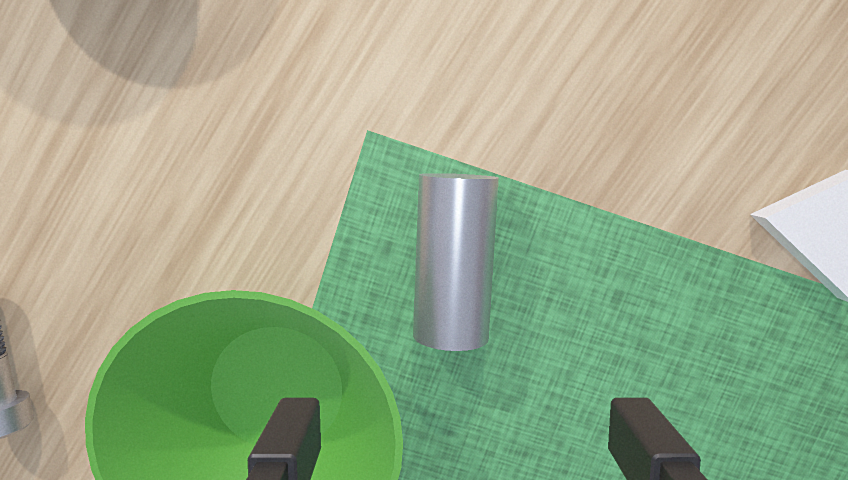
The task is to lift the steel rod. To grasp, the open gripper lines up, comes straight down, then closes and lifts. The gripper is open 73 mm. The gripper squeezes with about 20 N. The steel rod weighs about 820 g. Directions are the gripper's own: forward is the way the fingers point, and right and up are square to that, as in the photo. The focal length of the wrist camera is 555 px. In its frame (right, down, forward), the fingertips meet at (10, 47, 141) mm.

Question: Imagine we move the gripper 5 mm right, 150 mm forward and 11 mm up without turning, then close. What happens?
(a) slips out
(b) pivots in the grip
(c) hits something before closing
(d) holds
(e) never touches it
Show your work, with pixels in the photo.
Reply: Open fingertips: (383, 257) and (524, 257)
Their height above the table: 19 mm
Way in: clear.
The fingers overlap it by 21 mm from their tips.
Width at the pads: 40 mm
Once gripped, the pads press on it head-on.
Weight: about 820 g
Center of mass: (454, 258), 1 mm horizontally from the middle of where it's gripped
The pads can hold that.
Answer: d

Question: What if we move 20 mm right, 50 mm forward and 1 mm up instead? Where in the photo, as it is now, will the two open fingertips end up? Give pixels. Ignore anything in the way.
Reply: (405, 346) and (618, 346)

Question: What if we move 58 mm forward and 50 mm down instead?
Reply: (354, 470) and (550, 470)

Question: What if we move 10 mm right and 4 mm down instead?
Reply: (361, 439) and (647, 439)
